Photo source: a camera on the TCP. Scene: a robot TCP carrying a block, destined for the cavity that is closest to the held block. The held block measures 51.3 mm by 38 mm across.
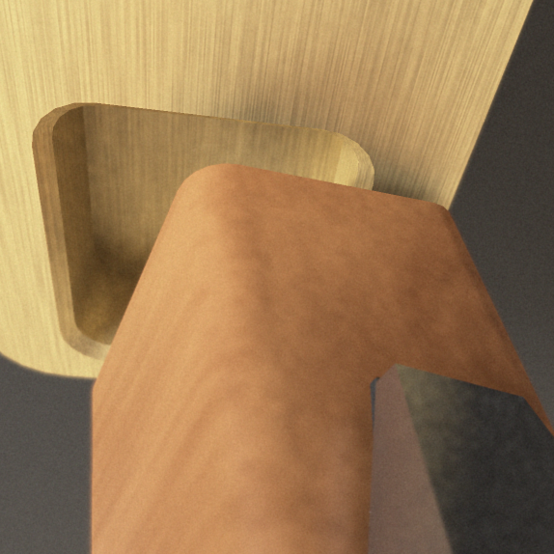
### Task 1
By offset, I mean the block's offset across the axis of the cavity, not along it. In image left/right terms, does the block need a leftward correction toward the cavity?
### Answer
Yes

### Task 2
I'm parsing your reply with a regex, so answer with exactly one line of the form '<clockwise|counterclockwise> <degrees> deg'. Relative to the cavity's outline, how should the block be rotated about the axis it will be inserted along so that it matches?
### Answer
counterclockwise 16 deg

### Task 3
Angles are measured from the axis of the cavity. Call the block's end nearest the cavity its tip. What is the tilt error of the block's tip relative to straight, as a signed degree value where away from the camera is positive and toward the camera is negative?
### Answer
+2°

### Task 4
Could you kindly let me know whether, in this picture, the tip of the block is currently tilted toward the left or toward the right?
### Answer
The tip is tilted toward the left.
